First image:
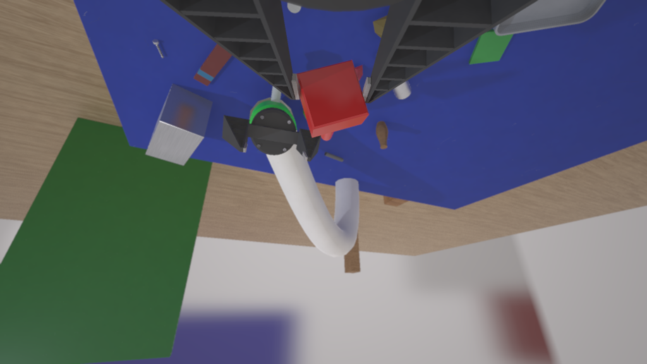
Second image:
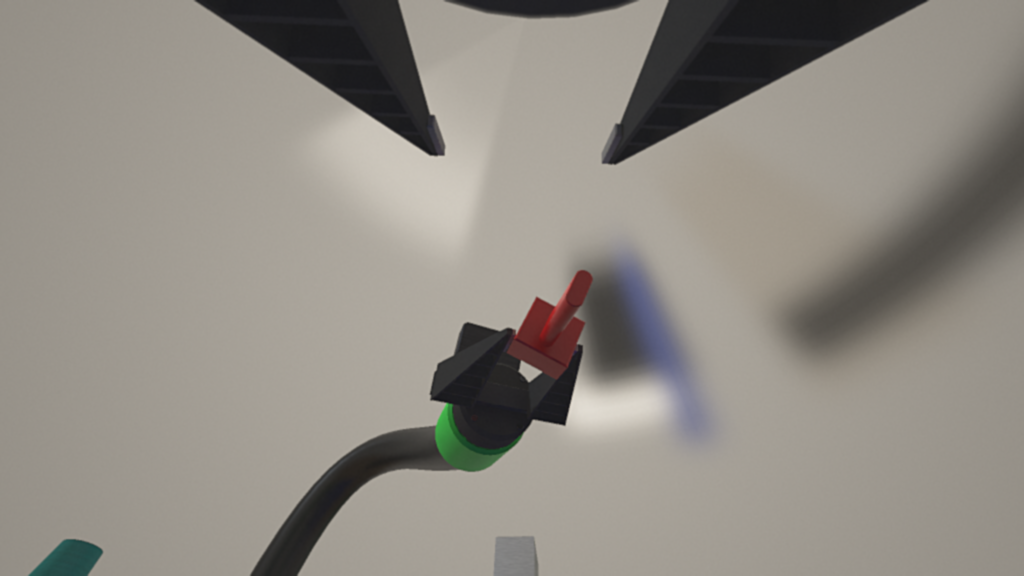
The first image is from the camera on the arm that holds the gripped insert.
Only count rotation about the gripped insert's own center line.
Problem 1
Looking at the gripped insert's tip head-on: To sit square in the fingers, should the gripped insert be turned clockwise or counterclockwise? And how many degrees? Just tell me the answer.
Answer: 20 degrees counterclockwise

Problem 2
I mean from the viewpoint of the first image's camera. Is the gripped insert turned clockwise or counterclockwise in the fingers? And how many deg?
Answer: 20 degrees counterclockwise

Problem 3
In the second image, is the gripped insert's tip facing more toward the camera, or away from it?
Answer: Toward

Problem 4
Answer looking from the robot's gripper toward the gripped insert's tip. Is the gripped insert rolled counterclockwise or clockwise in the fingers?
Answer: Counterclockwise
